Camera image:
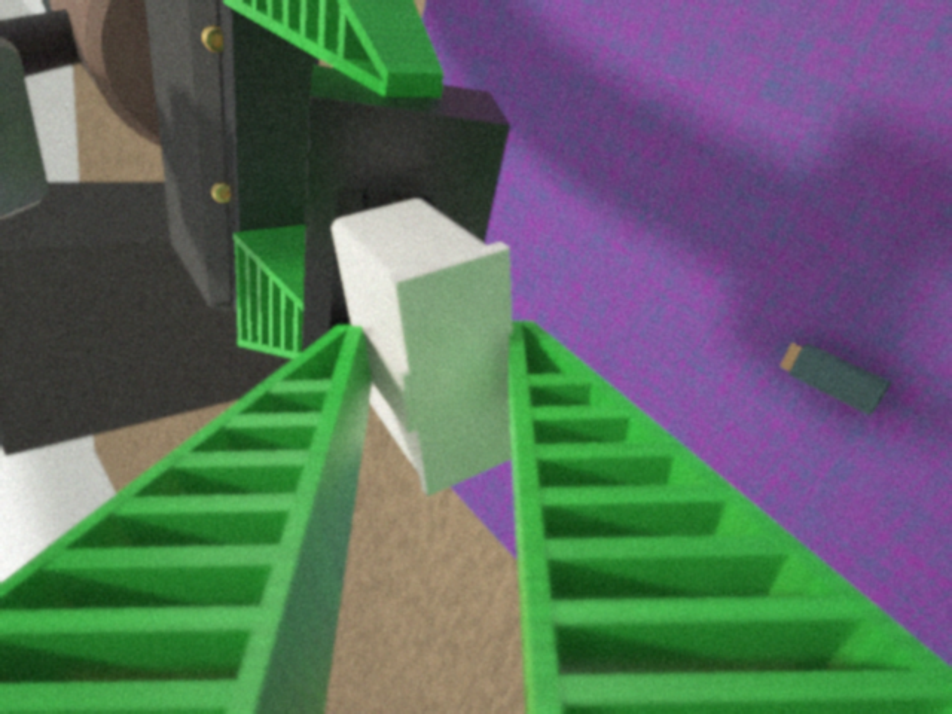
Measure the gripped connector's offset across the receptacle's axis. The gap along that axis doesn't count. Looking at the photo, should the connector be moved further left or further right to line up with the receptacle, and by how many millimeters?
Further left, 2 mm

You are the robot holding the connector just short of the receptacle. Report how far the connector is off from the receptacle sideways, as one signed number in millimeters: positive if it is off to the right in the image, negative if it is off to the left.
+2 mm

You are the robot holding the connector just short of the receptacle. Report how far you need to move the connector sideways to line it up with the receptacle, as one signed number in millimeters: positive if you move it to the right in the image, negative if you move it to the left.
-2 mm

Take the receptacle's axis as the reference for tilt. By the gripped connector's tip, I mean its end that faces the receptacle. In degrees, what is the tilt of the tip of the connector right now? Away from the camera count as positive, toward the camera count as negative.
+5°

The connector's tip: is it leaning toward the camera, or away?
away

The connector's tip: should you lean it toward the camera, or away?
toward

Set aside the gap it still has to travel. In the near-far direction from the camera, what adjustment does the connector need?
Move it farther from the camera.

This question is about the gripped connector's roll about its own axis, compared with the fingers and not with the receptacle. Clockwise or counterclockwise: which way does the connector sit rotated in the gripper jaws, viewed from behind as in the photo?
Counterclockwise

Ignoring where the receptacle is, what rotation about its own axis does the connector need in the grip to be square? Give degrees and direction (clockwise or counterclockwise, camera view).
2° clockwise

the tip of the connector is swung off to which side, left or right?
left

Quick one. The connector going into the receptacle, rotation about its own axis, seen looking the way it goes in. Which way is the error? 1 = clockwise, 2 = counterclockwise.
2

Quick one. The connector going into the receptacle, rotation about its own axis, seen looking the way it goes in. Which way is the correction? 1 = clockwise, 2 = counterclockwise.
1

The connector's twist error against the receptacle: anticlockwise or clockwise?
The twist error is anticlockwise.
